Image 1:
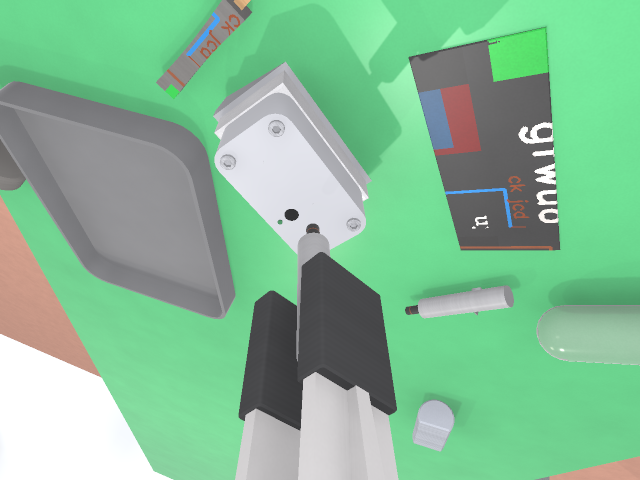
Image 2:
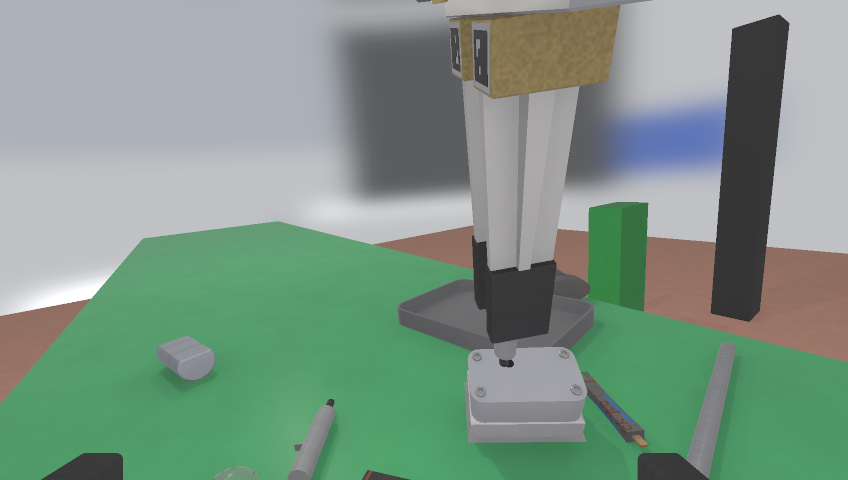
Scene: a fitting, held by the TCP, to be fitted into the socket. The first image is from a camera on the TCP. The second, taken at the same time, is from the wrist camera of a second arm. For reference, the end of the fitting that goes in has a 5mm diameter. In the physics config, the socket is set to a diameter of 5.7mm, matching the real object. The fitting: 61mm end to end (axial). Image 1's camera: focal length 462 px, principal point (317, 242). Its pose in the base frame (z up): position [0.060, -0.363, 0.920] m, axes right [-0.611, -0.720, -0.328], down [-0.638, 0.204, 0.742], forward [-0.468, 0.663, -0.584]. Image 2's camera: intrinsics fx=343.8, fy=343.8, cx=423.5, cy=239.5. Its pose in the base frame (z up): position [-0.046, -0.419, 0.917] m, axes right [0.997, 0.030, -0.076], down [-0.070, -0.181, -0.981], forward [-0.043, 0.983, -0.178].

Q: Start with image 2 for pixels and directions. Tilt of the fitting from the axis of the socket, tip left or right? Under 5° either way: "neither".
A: neither
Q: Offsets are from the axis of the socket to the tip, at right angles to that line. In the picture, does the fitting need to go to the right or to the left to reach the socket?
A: It needs to go to the right.
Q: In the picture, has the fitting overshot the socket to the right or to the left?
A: It has overshot to the left.
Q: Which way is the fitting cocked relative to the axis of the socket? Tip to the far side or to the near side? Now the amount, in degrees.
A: Far side, 2°
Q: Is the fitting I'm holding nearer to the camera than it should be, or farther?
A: It's nearer than it should be.
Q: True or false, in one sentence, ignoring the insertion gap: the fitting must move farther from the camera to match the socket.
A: True, it must move farther from the camera.
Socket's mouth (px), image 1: (291, 214)
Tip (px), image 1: (312, 228)
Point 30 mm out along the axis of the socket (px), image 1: (288, 264)
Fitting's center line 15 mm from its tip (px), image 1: (313, 252)
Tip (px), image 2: (503, 363)
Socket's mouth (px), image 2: (508, 363)
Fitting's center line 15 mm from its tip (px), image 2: (505, 345)
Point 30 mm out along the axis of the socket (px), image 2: (511, 327)
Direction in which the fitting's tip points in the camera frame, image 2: [0.09, 0.80, 0.60]
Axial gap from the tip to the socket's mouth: 10.2 mm
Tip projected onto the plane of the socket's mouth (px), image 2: (503, 374)
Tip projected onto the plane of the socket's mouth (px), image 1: (312, 213)
